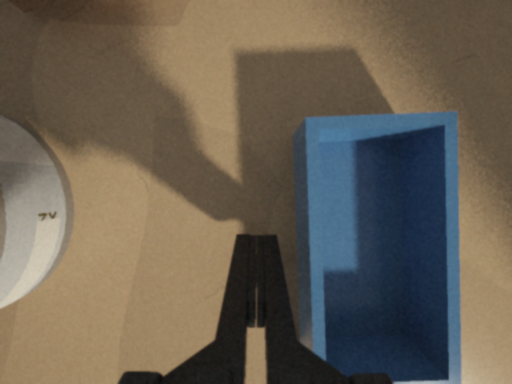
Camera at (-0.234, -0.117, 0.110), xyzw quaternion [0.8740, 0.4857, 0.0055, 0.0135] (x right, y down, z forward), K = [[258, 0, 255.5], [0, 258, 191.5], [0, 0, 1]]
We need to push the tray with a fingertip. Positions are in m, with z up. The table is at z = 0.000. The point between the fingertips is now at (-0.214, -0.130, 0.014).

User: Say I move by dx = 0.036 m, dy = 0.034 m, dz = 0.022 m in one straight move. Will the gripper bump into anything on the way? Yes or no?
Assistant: Yes

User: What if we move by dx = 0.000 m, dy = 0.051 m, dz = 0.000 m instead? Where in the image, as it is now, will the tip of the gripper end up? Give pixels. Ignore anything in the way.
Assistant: (373, 174)
